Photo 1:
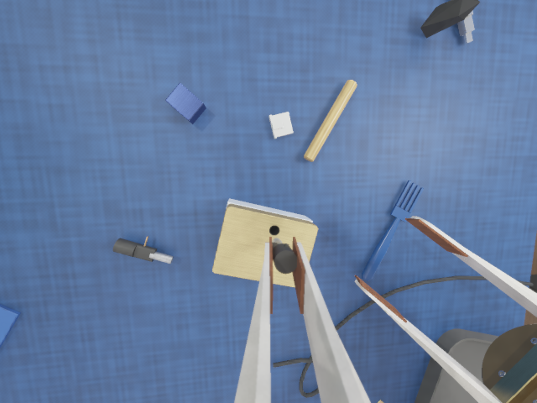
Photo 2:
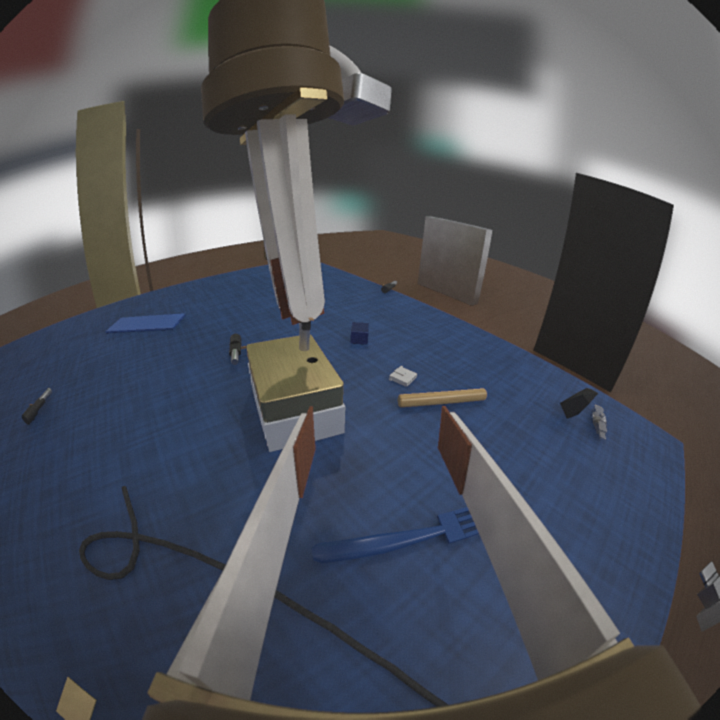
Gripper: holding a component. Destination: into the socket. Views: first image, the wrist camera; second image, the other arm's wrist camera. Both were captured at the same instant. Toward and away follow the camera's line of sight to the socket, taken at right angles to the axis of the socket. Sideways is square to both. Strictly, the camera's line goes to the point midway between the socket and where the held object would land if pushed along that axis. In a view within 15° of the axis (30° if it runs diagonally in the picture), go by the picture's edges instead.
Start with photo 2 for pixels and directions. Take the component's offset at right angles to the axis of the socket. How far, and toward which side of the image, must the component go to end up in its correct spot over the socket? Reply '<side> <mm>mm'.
right 5.3mm

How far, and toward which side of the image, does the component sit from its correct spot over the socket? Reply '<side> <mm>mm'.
left 5.3mm

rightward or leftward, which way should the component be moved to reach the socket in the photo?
rightward

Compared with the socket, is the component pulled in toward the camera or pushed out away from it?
Pulled in

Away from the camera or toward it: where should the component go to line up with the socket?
Away from it

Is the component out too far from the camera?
No

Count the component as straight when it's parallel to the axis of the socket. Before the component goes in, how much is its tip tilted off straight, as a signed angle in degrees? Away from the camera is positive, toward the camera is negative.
-5°

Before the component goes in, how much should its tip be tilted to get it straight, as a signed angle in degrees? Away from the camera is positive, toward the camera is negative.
+5°
